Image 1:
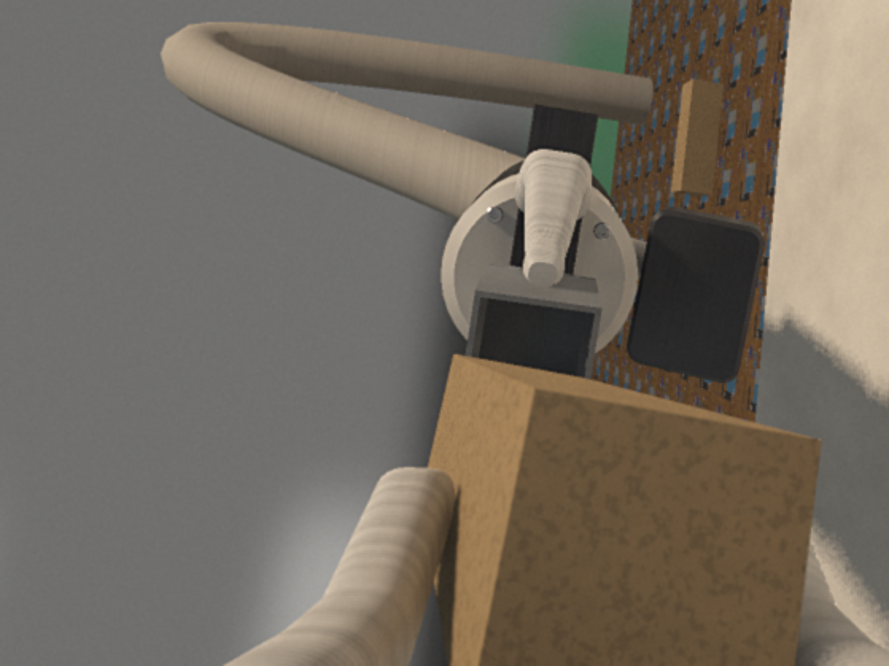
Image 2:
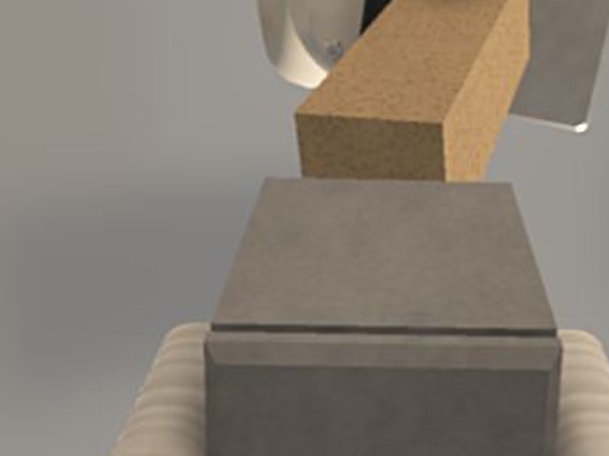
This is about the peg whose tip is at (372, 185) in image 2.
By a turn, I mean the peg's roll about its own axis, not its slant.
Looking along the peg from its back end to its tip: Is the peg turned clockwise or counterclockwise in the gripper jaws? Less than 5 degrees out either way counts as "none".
Clockwise
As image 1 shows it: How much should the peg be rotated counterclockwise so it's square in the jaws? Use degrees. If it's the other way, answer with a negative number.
+9
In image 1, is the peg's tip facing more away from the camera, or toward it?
Away
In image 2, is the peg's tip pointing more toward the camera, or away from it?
Toward
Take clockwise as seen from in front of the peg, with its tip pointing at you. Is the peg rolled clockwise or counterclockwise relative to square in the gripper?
Counterclockwise
